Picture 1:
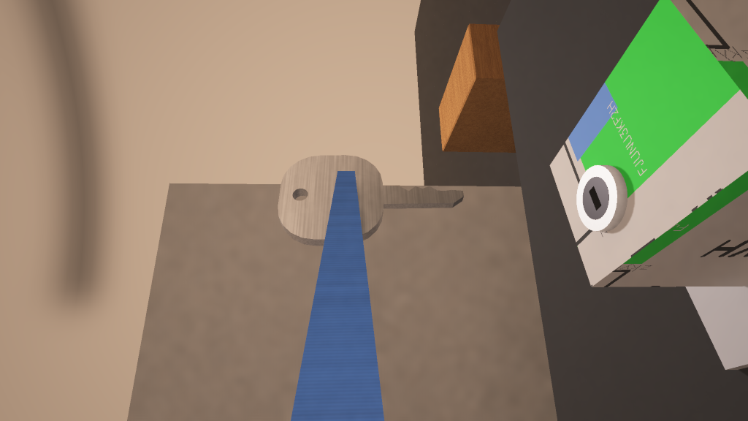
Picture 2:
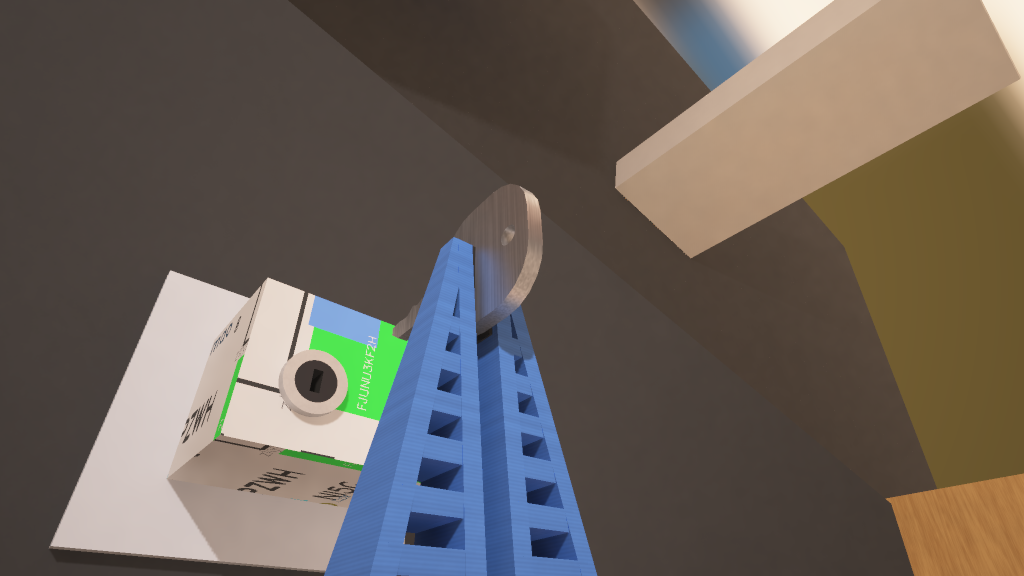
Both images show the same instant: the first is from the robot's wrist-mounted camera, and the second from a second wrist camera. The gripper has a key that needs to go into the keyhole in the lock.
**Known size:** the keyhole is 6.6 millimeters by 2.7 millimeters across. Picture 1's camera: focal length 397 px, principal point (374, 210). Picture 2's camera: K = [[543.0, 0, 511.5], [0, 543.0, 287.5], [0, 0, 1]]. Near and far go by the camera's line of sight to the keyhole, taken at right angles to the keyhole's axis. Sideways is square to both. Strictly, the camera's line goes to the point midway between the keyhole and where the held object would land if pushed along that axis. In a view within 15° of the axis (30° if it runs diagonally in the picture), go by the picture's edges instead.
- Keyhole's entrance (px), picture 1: (595, 198)
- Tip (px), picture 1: (462, 195)
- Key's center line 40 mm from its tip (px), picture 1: (312, 198)
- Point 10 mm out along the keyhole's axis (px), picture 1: (560, 198)
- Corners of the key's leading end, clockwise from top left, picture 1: (462, 190), (463, 196), (462, 201), (461, 195)
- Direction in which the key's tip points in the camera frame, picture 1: [1.00, -0.01, 0.03]
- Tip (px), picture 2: (396, 333)
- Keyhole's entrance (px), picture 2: (316, 381)
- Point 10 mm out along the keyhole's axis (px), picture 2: (333, 368)
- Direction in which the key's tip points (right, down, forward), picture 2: [-0.63, 0.45, 0.64]
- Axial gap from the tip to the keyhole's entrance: 38 mm
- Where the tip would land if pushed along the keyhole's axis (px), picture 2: (323, 386)
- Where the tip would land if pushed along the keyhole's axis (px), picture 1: (600, 197)
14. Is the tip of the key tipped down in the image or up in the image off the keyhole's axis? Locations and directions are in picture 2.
Down
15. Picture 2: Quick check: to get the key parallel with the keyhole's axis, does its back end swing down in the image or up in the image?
Down
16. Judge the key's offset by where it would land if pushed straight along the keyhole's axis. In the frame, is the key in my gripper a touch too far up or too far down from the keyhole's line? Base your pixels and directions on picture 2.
down
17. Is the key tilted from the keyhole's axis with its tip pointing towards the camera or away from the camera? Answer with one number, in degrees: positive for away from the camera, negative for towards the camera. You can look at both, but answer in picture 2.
1.4
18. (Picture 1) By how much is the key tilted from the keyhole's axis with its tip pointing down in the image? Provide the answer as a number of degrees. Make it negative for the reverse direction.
-1.2
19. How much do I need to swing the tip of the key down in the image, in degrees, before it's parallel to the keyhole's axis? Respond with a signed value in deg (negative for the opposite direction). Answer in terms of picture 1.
1.2
